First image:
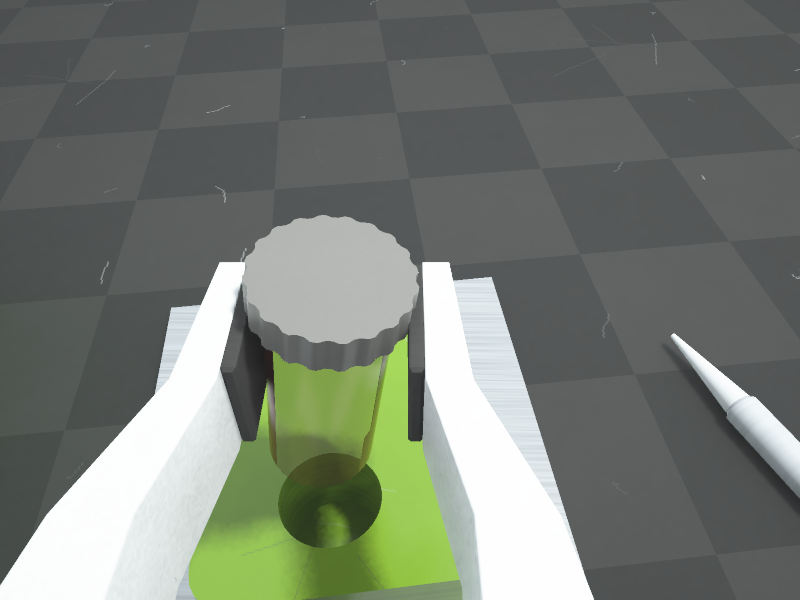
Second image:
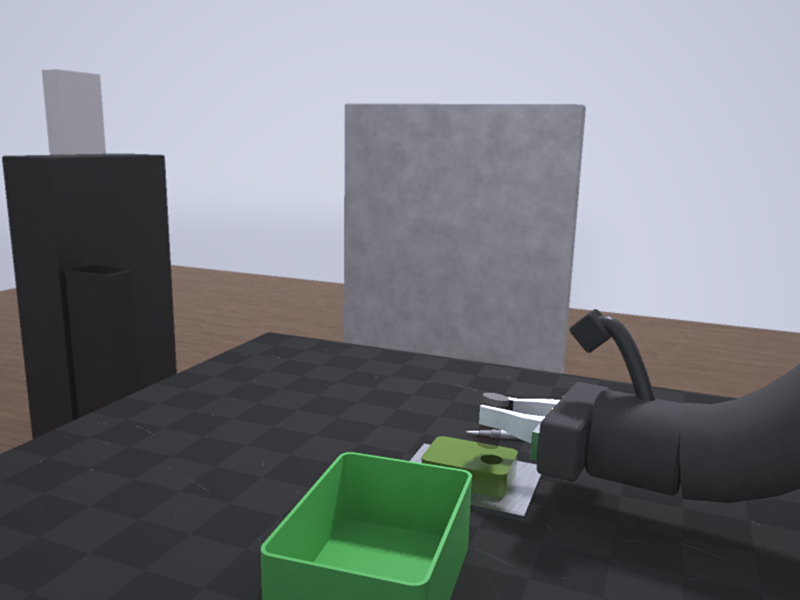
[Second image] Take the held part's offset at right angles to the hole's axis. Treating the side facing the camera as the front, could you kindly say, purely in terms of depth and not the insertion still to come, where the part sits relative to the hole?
Behind it
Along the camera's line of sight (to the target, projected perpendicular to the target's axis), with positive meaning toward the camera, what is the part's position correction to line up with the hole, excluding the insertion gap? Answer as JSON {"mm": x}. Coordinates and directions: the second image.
{"mm": 0.8}
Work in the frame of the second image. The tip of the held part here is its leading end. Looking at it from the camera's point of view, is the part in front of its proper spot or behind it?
behind
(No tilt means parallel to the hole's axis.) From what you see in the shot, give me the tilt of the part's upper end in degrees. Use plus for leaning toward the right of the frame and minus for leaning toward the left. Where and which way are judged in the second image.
6°
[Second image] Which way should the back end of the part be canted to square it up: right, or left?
It should be canted left.
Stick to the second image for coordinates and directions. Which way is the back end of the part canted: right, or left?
It's canted right.
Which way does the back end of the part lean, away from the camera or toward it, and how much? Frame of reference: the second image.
Away from the camera, 7 degrees.
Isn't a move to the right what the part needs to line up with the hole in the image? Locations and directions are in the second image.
Yes
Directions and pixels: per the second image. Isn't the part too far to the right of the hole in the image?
No
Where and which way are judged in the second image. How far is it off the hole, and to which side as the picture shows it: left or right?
4.6 mm to the left
